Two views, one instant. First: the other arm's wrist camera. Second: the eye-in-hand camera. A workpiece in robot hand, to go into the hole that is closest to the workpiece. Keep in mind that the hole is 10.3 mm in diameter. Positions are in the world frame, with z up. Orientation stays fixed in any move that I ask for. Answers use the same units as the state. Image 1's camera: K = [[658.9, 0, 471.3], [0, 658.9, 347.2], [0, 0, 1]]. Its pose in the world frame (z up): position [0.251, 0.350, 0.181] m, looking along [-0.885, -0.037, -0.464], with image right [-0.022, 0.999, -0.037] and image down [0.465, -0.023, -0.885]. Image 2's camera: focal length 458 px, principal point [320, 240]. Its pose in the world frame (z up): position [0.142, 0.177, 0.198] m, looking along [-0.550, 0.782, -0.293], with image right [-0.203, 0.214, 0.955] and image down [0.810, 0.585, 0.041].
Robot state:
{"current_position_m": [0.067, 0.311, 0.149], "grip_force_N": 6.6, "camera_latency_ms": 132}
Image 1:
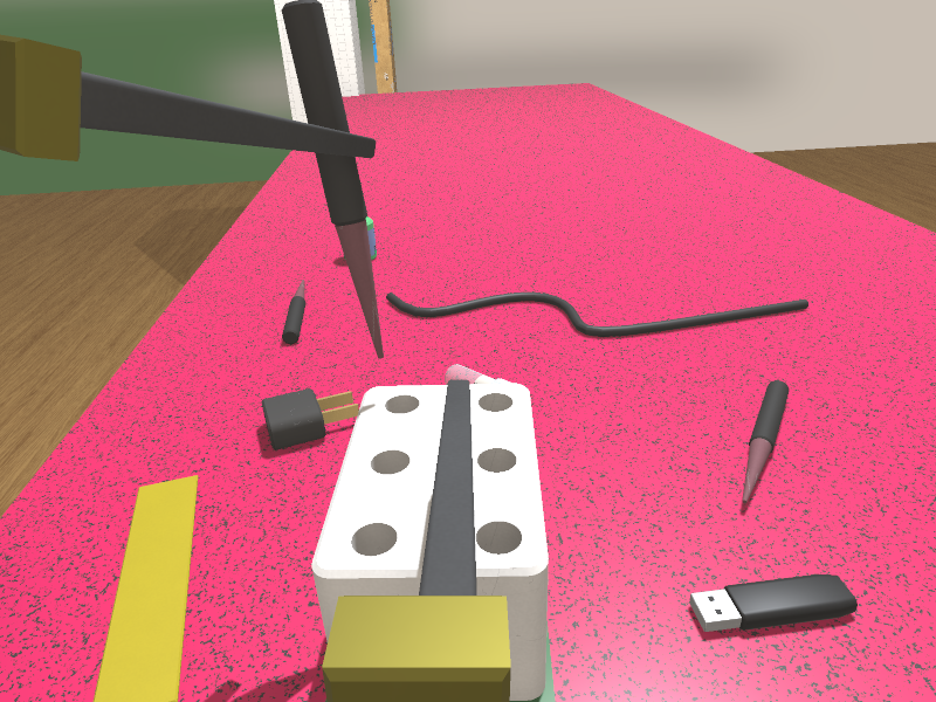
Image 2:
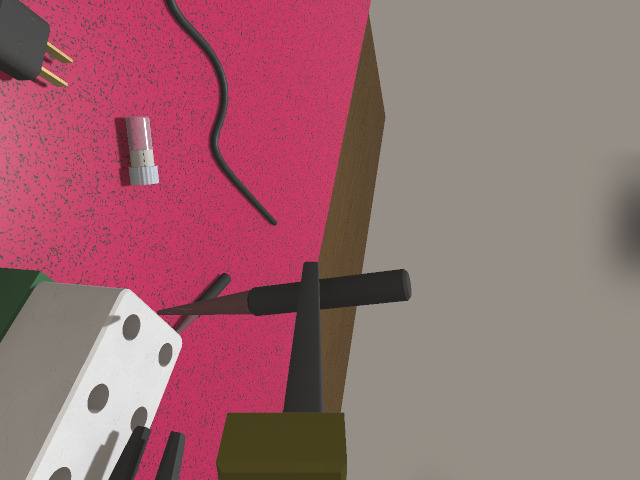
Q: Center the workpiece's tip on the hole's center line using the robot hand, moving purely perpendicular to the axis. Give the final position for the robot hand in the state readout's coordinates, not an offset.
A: [0.072, 0.317, 0.149]
